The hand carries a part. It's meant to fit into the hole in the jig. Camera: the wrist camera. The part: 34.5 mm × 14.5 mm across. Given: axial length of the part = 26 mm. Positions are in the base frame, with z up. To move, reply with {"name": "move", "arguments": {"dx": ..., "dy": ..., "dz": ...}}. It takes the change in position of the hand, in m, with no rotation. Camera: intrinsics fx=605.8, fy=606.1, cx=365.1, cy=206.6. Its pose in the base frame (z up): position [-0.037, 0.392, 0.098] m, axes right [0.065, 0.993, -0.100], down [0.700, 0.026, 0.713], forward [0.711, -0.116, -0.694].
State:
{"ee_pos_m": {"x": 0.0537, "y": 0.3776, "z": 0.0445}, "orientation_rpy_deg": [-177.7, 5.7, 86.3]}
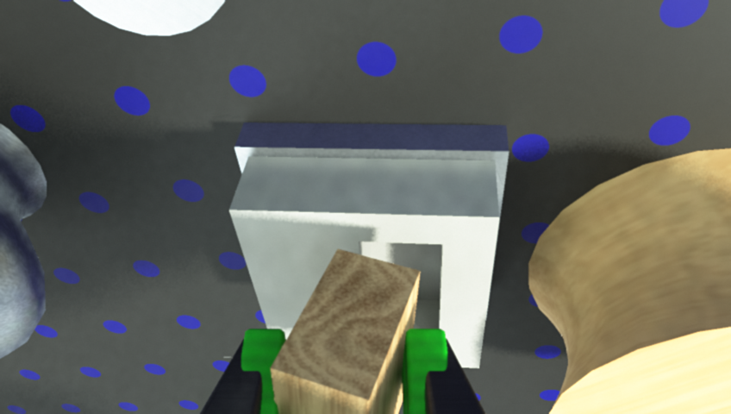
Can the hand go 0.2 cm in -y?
{"name": "move", "arguments": {"dx": 0.0000, "dy": -0.0020, "dz": 0.0000}}

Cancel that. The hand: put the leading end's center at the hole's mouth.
{"name": "move", "arguments": {"dx": 0.0046, "dy": 0.0044, "dz": -0.0090}}
